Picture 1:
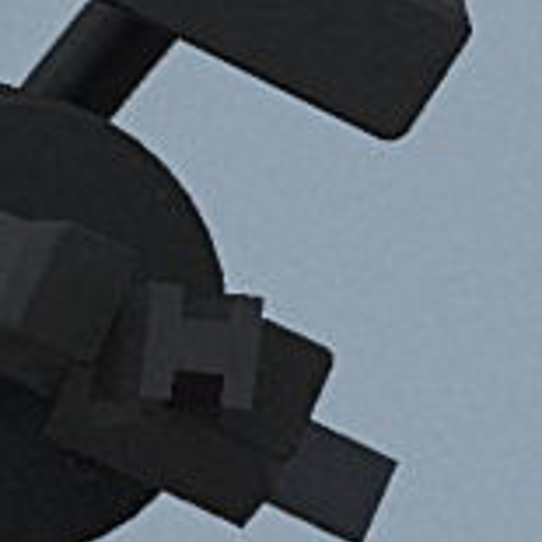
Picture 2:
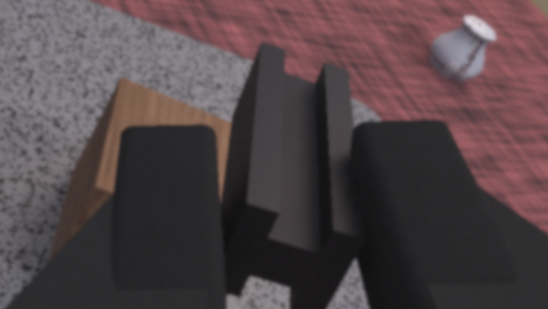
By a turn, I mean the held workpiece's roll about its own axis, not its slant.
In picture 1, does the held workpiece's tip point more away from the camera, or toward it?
Toward
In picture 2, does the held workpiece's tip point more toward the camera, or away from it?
Away
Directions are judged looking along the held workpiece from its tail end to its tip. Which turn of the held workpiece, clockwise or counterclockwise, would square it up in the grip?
Counterclockwise
